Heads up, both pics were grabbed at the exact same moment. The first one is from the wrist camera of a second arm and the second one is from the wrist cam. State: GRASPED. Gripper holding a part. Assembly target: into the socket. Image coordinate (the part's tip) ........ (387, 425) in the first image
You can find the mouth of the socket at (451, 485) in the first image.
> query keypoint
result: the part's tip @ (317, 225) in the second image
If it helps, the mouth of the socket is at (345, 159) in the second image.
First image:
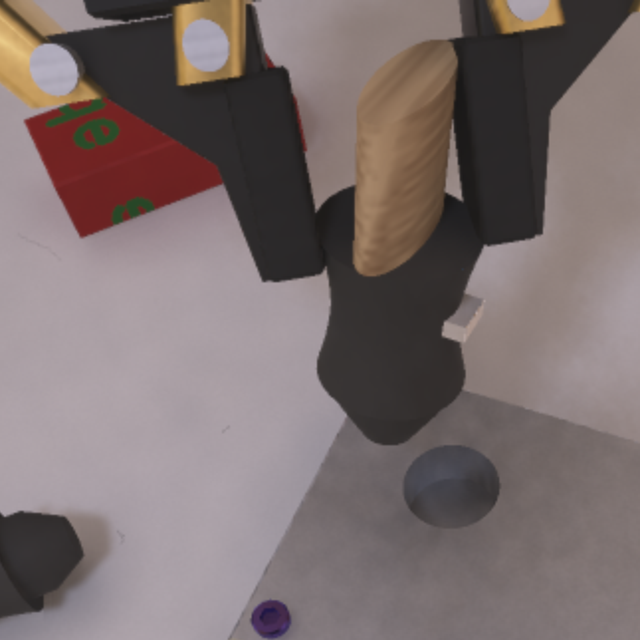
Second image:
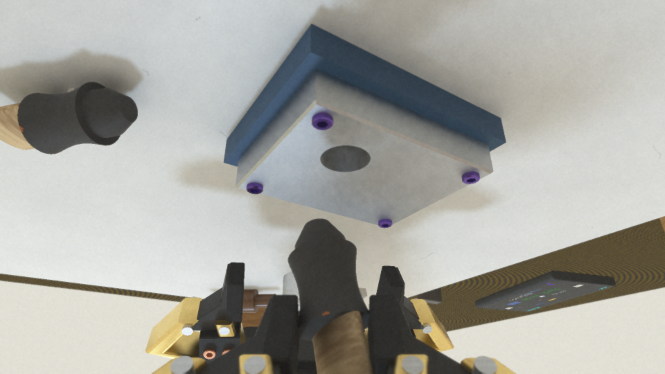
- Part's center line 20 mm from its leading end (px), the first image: (395, 311)
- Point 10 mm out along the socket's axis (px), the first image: (448, 452)
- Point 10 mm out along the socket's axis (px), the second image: (345, 186)
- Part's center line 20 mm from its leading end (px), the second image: (327, 286)
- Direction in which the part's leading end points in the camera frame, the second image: [-0.17, -0.79, 0.59]
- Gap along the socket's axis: 22.6 mm
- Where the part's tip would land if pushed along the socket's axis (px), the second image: (318, 162)
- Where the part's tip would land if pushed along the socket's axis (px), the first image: (401, 505)
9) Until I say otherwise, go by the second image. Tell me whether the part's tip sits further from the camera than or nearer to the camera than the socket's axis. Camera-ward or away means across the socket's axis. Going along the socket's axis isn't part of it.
Further
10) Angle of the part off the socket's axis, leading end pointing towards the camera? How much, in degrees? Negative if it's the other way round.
-10
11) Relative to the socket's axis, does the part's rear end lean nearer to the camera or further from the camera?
Nearer
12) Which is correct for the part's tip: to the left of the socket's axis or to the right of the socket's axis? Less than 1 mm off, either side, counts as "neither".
Left
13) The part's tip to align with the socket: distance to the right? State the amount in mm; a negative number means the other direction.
8.8
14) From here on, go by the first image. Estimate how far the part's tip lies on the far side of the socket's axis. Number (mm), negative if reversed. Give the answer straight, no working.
-2.5
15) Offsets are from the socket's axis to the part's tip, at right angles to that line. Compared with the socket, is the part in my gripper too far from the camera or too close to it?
It's too close to the camera.
